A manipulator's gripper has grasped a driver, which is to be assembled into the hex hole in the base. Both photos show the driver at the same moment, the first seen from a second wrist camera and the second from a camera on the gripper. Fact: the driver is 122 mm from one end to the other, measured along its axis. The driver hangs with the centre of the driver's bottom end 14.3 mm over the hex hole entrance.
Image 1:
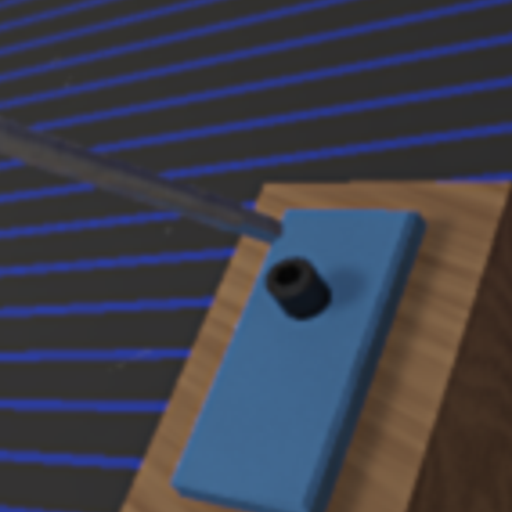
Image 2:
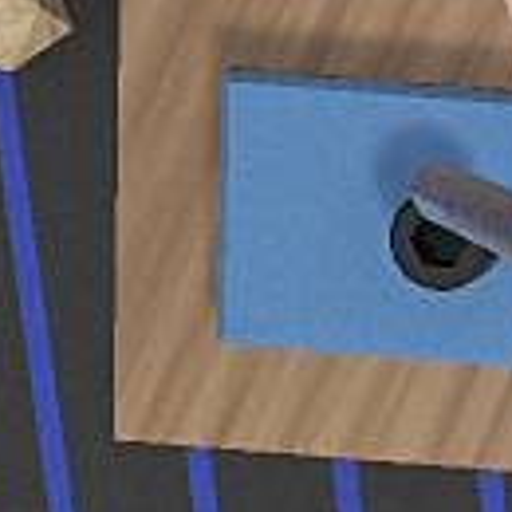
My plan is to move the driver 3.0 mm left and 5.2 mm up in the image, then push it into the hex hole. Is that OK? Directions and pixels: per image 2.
Not yet. That move goes the wrong way. Swing the driver's back end 27° left and 3° up in the image, pivoting on its tip. Twist it 5° clockwise, as seen from its back end. Shift the driver 3.0 mm left and 5.2 mm down in the image. Then push it straight in.

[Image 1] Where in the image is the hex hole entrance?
x=288, y=275

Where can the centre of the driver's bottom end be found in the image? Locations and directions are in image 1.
x=271, y=230

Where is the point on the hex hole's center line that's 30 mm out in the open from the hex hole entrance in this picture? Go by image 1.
x=192, y=147

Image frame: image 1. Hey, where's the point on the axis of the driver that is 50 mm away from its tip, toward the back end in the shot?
x=37, y=148

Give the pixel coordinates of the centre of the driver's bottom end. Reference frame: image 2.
x=435, y=189

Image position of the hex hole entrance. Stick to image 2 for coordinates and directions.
x=439, y=241

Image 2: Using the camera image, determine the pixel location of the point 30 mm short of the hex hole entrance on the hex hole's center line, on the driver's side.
x=345, y=284

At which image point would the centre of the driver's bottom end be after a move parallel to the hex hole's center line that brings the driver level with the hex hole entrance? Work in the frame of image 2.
x=475, y=174

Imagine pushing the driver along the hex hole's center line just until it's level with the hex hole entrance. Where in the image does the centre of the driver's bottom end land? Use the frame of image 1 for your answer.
x=316, y=290

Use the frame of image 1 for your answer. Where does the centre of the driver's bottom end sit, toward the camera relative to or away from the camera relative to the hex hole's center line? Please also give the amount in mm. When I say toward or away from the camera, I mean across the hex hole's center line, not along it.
Toward, 5.6 mm

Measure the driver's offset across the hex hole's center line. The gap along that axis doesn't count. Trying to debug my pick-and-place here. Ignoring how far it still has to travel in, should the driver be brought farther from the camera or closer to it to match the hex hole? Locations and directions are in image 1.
Farther
